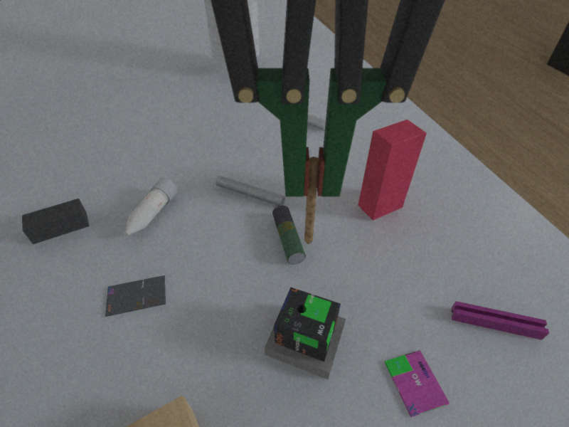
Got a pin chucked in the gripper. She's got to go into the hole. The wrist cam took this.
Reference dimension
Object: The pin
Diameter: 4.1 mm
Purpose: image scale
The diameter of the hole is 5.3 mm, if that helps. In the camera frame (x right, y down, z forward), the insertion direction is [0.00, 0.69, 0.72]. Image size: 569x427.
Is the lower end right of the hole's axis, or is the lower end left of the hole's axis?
Right
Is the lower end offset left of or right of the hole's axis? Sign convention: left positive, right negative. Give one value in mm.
-1.1
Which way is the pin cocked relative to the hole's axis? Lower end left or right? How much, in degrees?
0°
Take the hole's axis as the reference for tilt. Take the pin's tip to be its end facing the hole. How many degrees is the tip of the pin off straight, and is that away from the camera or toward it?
3°, toward the camera
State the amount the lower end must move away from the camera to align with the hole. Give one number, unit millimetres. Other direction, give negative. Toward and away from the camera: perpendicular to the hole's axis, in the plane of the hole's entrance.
-5.4
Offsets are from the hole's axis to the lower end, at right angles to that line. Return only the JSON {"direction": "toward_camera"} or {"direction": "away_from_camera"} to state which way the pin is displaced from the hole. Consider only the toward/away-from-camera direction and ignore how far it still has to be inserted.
{"direction": "away_from_camera"}
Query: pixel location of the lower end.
(308, 243)
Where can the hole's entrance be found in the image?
(301, 308)
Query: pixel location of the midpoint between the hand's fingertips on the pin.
(312, 188)
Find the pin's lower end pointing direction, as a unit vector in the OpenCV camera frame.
[0.00, 0.73, 0.69]
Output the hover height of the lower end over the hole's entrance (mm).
52.8 mm
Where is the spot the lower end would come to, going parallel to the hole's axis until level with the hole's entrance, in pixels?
(304, 300)
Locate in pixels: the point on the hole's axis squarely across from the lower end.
(305, 251)
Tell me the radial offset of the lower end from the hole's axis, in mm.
5.5 mm
